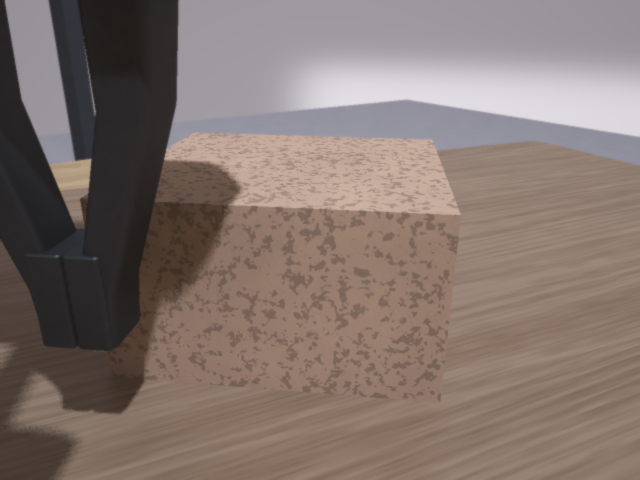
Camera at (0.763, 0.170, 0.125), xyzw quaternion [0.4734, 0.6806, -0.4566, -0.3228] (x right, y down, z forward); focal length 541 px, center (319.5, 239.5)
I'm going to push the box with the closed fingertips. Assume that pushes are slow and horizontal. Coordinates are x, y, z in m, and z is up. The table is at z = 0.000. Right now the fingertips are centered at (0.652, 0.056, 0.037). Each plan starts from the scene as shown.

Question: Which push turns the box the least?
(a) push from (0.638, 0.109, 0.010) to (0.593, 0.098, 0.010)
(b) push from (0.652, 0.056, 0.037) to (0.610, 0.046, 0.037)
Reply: (a)

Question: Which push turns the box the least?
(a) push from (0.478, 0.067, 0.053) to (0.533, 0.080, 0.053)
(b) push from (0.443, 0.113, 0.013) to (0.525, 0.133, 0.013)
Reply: (a)
